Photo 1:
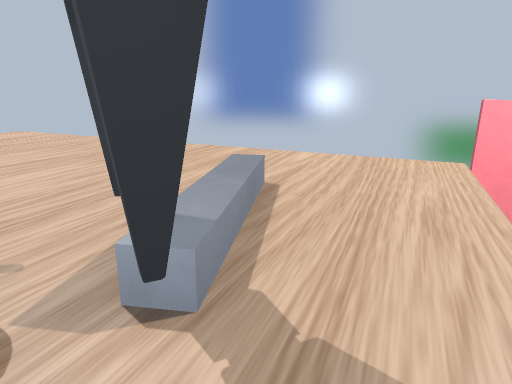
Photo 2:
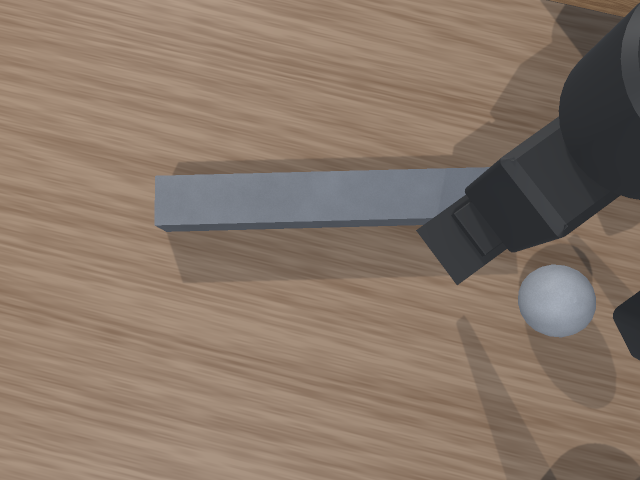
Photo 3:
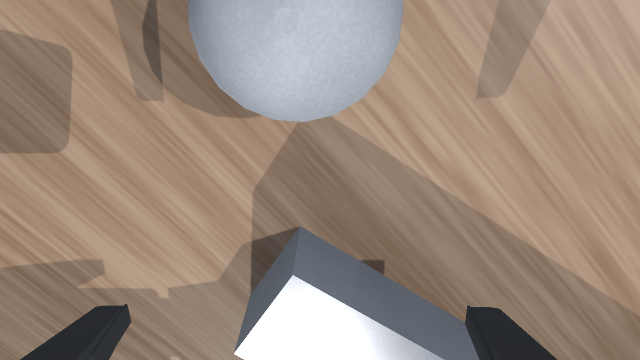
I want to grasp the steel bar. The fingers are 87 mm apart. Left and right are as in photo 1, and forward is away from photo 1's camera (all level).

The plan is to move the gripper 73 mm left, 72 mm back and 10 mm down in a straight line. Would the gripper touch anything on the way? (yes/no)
yes
